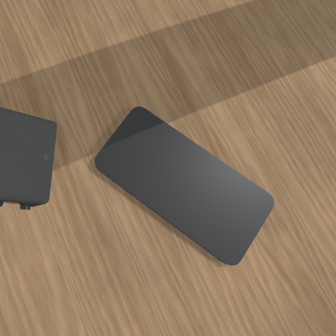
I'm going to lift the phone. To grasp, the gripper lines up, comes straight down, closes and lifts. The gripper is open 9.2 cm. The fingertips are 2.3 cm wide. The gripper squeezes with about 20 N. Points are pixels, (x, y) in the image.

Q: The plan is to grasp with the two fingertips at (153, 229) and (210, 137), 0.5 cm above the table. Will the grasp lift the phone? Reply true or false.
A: true
